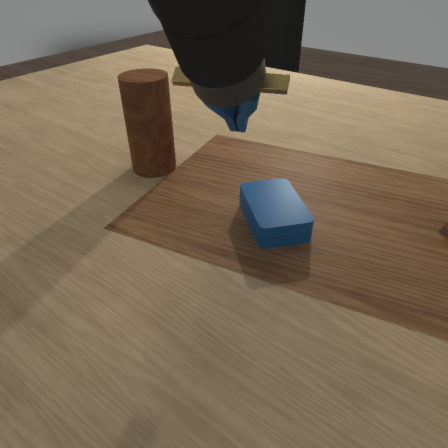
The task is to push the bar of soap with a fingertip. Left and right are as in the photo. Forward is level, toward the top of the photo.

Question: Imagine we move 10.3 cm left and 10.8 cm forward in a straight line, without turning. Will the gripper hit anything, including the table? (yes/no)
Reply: yes
